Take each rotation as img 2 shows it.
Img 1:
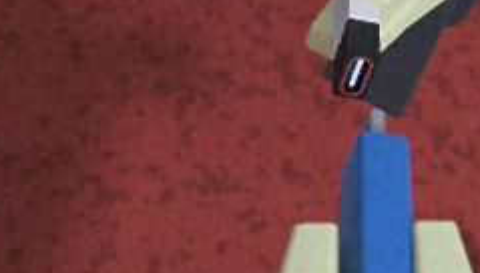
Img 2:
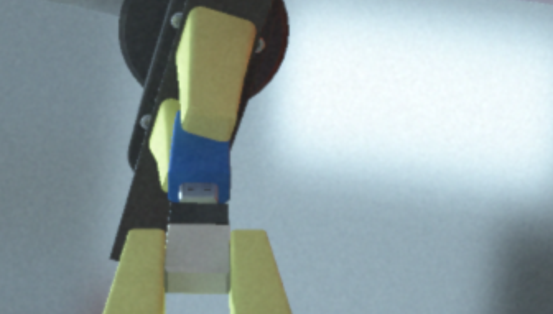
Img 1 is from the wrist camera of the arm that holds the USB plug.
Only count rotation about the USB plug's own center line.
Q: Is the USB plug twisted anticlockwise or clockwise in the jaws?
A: Anticlockwise
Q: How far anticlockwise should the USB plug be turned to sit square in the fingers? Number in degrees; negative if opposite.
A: -16
